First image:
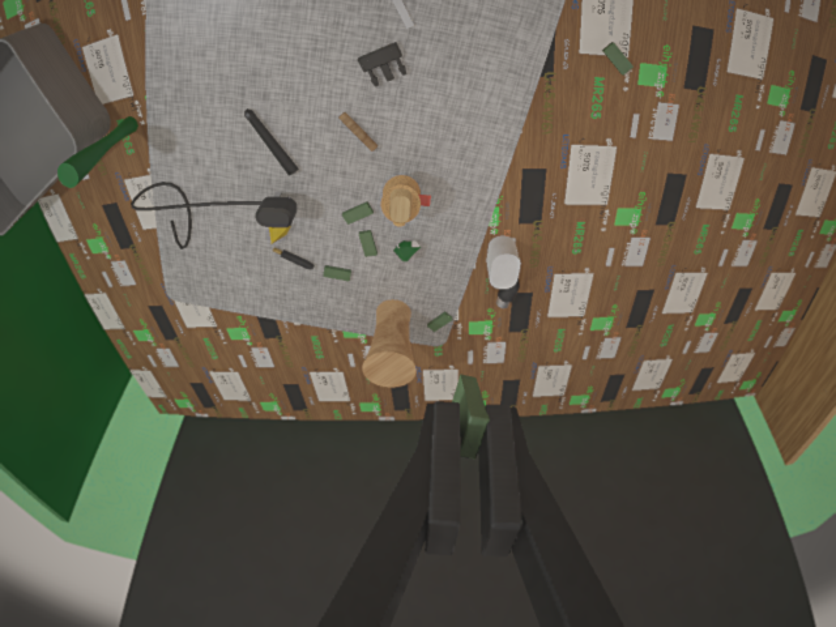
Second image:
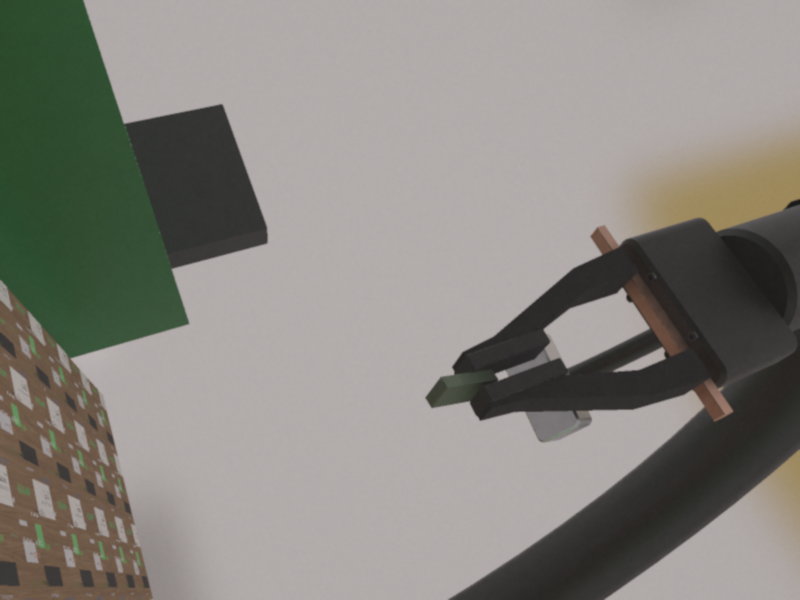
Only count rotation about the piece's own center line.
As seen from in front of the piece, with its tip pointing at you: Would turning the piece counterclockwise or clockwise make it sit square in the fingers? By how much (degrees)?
clockwise, 10 degrees
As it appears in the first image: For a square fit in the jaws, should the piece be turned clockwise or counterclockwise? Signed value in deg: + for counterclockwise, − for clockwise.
10
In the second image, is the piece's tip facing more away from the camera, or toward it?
toward
